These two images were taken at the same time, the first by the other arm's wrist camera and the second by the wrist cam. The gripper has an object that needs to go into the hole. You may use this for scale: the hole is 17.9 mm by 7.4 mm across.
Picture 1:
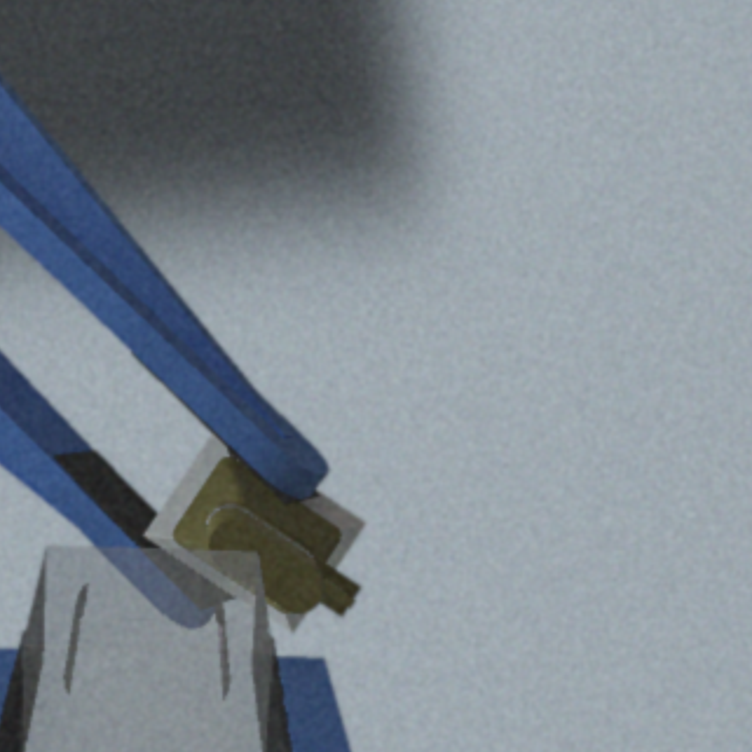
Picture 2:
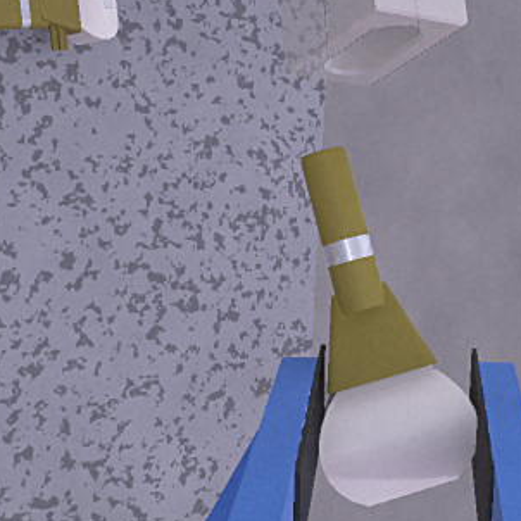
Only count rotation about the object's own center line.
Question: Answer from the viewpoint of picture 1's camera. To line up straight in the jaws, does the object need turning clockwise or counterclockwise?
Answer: clockwise

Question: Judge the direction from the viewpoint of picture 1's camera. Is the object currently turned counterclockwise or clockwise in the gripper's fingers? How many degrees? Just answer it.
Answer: counterclockwise, 3°

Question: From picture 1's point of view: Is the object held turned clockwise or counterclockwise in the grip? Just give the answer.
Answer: counterclockwise

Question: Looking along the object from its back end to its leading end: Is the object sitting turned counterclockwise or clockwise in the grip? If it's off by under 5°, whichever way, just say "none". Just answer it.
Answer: none
